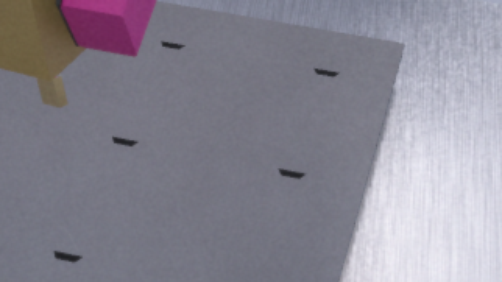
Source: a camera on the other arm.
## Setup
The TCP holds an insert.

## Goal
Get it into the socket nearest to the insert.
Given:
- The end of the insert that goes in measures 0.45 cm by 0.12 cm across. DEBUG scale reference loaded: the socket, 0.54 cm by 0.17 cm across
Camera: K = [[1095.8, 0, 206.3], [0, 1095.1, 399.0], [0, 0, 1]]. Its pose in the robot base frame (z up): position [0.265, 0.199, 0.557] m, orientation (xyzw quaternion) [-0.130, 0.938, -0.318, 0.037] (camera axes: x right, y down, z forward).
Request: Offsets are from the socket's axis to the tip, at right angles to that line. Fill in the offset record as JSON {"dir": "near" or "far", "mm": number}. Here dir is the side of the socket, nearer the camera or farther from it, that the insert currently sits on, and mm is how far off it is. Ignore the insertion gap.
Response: {"dir": "far", "mm": 1.8}

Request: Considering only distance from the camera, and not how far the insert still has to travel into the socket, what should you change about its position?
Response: Move it closer to the camera

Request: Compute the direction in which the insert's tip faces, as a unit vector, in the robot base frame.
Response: [-0.13, 0.02, -0.99]

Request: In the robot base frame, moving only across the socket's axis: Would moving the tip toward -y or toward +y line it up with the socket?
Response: +y

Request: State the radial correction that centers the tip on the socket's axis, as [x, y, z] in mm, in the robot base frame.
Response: [0.1, 2.0, 0.0]

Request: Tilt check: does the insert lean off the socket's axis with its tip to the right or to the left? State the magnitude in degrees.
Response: right, 6°

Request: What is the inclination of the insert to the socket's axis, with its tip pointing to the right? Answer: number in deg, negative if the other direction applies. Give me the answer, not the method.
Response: +6

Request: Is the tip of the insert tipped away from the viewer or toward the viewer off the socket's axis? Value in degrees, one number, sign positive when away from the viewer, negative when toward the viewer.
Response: -4
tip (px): [53, 103]
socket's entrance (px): [66, 257]
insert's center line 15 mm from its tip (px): [30, 11]
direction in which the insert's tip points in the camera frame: [0.11, 0.65, 0.75]
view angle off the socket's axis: 45°
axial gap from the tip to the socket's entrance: 30.2 mm
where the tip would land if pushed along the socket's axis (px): [71, 249]
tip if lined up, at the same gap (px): [48, 111]
